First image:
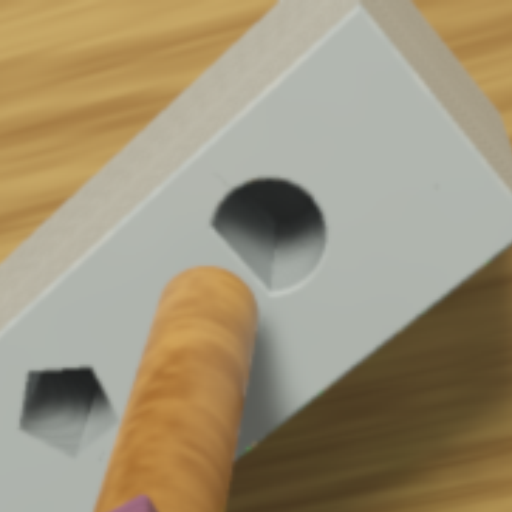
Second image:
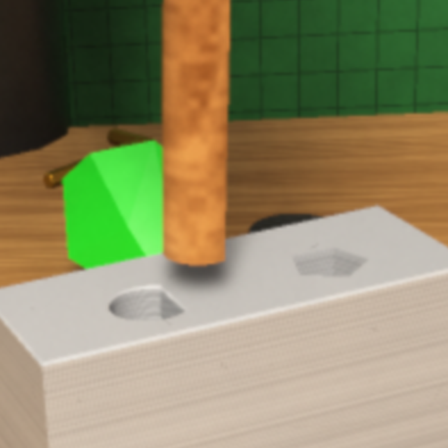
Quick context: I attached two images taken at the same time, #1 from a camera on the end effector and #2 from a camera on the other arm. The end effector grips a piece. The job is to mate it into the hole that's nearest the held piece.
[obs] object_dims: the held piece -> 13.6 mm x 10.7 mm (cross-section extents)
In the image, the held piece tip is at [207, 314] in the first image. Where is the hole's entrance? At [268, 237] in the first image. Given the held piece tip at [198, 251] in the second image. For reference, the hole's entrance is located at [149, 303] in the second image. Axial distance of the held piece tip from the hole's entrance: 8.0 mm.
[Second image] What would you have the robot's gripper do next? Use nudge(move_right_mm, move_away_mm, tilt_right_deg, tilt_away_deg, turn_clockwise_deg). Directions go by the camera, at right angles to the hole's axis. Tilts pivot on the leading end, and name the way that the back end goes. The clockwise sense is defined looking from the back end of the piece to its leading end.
nudge(-9.7, -4.9, -2, -2, -12)
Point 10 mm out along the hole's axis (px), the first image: [265, 263]
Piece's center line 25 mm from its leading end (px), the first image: [186, 399]
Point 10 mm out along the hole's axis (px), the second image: [146, 255]
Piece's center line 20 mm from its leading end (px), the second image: [199, 151]
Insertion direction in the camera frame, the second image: [0.10, 0.88, 0.46]
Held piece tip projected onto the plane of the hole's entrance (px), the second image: [199, 290]
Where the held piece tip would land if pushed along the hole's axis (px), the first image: [211, 293]
